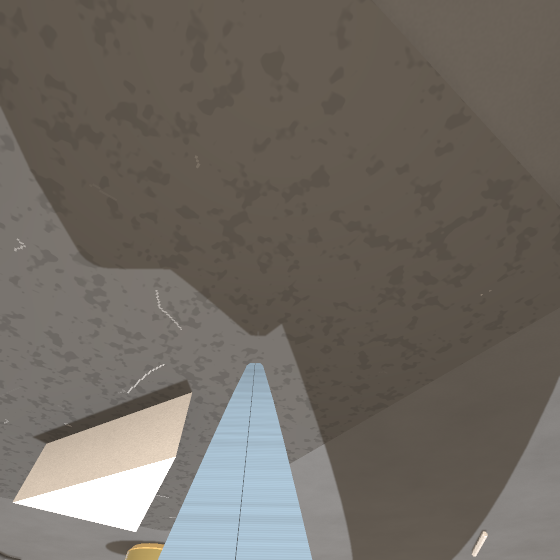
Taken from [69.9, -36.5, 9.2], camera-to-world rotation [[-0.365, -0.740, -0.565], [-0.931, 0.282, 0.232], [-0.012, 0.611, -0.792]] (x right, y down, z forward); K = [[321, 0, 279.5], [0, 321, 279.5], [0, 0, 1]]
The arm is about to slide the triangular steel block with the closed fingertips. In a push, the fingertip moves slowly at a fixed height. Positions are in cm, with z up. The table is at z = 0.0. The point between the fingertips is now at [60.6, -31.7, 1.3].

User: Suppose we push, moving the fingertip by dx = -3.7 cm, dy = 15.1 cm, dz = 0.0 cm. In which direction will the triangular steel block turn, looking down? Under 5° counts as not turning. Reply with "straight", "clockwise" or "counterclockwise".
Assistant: straight

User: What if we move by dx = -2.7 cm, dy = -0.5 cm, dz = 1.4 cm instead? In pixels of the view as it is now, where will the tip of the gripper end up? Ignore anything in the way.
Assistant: [291, 431]

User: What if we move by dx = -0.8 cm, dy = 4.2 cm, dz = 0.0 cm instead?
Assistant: [175, 398]

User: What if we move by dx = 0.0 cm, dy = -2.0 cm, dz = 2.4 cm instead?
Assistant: [307, 414]
